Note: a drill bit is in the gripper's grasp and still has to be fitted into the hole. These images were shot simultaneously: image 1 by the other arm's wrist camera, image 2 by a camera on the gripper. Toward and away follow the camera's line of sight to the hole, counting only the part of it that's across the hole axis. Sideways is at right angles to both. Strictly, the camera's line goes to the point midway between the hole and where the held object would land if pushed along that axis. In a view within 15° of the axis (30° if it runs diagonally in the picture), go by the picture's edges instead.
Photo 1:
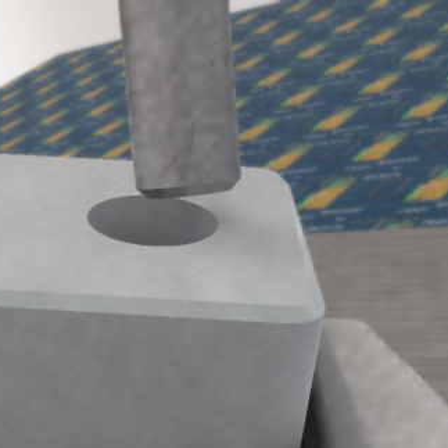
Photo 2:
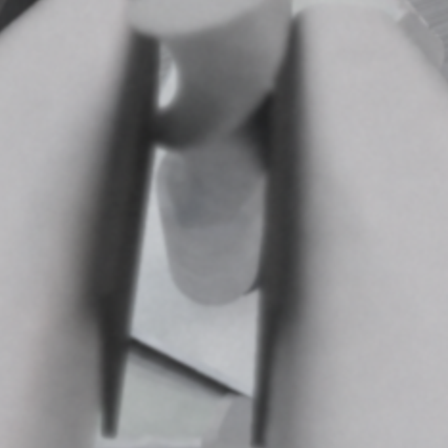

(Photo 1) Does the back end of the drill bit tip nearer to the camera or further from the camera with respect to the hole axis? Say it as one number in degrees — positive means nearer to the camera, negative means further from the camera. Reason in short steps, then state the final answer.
If it were straight, the drill bit would be seen about 69° from end-on
It's seen about 87° from end-on
Its back end leans 87 - 69 = 18° further from the camera, so its leading end points nearer to the camera
Answer: -18
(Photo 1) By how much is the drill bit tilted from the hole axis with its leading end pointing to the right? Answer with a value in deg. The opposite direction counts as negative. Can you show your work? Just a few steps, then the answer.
Leading end at (189, 193)
10 mm back along its center line: (179, 71)
If it were straight, that would be at (200, 75)
The difference has a component of 21.5 px to the left
At about 12.29 px/mm, that's 21.5 / 12.29 = 1.7 mm
Its back end leans asin(1.7 / 10) = 10° that way, so its leading end points to the right
Answer: 10
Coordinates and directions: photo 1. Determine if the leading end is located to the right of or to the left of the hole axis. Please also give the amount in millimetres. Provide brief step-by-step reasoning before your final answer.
Leading end at (189, 193), hole at (152, 219)
Gap along the axis ≈ 2.5 mm
Pushed straight in, it lands at (186, 221)
Its miss has a component of 34.0 px to the right
Scale that way ≈ 11.56 px/mm
Offset = 34.0 / 11.56 = 2.9 mm
Answer: Right, 2.9 mm
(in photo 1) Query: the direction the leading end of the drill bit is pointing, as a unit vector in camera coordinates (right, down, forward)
[0.11, 0.96, 0.25]
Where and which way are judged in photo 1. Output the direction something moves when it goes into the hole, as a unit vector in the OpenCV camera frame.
[-0.03, 0.84, 0.54]
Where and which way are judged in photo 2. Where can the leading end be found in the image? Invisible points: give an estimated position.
(213, 263)
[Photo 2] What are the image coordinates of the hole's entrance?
(234, 242)
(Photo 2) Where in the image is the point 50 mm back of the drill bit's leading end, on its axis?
(210, 119)
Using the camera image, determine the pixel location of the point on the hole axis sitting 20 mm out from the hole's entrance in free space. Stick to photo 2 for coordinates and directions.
(160, 198)
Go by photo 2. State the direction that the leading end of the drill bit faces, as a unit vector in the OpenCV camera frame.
[0.00, 0.31, 0.95]
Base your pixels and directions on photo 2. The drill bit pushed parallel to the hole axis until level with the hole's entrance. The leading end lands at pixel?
(221, 268)
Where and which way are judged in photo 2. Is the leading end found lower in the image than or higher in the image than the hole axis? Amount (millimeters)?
Lower, 2.9 mm
